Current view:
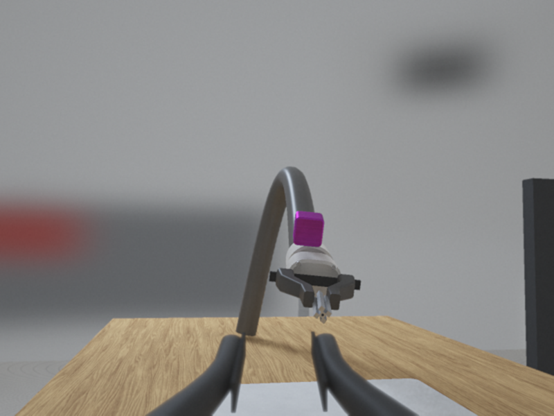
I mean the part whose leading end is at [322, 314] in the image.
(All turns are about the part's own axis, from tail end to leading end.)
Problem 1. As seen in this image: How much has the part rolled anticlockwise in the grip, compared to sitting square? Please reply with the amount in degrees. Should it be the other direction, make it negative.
-30.5
